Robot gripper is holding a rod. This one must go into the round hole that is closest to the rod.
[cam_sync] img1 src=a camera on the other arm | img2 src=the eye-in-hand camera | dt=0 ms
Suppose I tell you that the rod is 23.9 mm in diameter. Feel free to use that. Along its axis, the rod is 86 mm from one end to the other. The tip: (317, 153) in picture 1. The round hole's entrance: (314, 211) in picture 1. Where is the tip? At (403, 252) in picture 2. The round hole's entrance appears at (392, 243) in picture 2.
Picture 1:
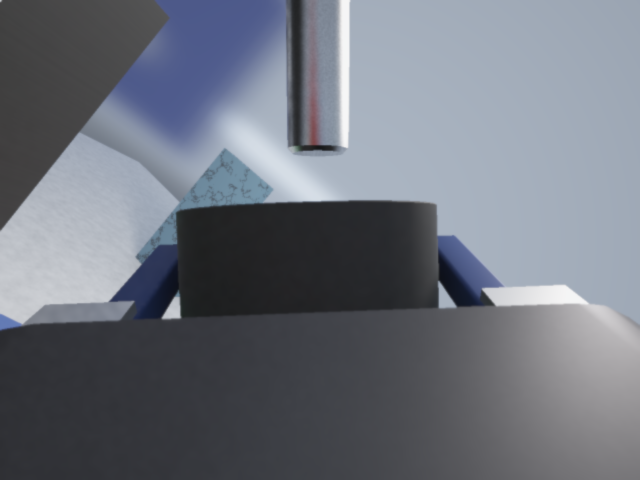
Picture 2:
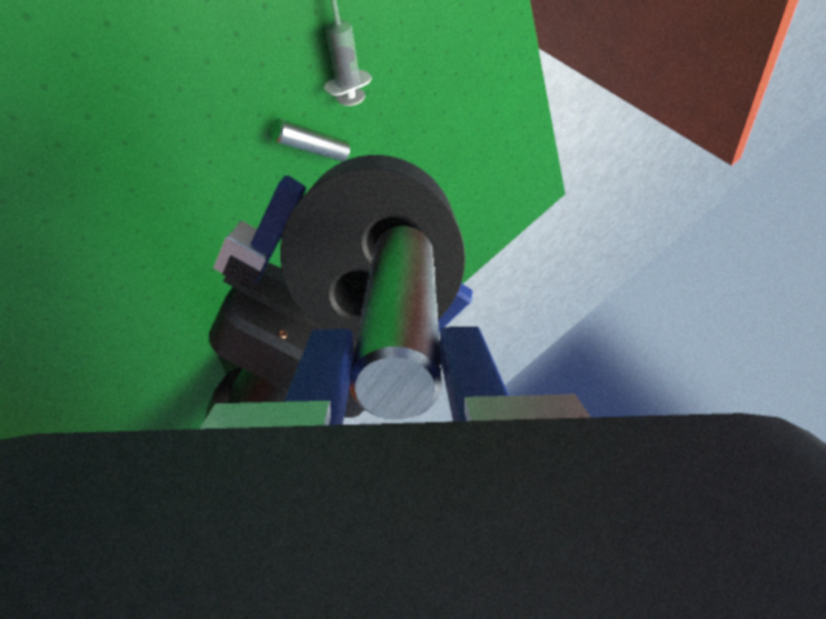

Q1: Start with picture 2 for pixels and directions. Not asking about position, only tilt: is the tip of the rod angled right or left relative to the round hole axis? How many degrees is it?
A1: 1° right
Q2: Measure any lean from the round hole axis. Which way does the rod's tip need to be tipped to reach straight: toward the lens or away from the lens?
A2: Away from the lens, by 5°.
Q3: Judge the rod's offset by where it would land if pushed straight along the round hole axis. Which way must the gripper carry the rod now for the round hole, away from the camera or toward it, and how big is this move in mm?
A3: Away from the camera, 3.7 mm.
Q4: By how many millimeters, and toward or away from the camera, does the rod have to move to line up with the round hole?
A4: 3.7 mm away from the camera.
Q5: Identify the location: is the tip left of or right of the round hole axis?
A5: Right
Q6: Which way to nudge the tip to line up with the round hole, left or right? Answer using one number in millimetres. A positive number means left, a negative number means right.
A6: 4.7
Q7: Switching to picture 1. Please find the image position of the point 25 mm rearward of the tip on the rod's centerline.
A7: (317, 87)
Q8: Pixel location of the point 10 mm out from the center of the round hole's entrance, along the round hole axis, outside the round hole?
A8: (313, 185)
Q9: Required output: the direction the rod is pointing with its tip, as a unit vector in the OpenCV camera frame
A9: [0.00, 0.99, 0.12]
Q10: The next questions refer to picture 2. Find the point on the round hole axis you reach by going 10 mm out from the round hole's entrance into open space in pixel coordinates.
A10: (392, 250)
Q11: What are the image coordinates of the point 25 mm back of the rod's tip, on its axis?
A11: (401, 280)
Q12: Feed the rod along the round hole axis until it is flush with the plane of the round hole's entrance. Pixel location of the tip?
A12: (403, 236)
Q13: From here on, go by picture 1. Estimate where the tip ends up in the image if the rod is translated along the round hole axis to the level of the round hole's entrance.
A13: (319, 211)
